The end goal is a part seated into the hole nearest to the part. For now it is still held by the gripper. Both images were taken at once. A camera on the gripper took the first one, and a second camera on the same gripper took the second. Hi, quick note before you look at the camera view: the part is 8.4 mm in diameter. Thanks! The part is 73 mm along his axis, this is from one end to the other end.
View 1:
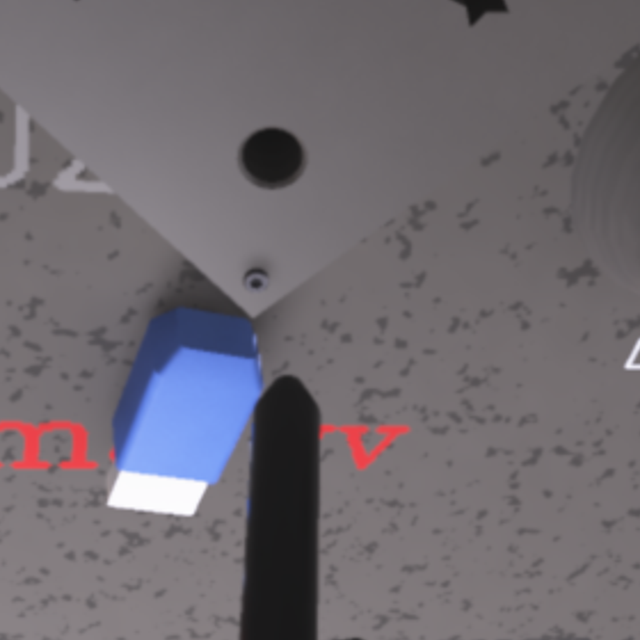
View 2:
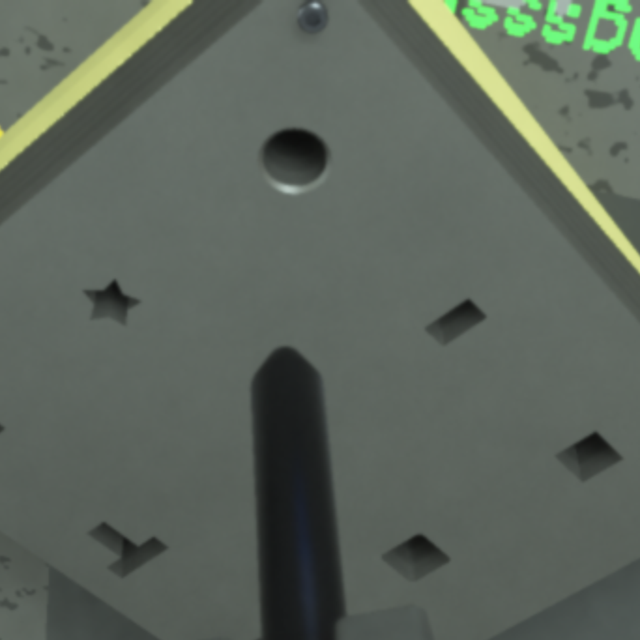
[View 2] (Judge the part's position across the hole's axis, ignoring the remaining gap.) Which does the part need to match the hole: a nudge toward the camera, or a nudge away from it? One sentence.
It needs a nudge away from the camera.
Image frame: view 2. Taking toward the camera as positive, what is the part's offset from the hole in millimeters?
3 mm
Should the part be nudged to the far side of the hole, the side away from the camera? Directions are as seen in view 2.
Yes
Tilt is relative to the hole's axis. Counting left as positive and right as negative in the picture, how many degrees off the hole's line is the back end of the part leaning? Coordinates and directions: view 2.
-3.1°
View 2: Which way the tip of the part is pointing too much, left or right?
It points too much to the left.
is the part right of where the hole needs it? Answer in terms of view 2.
no
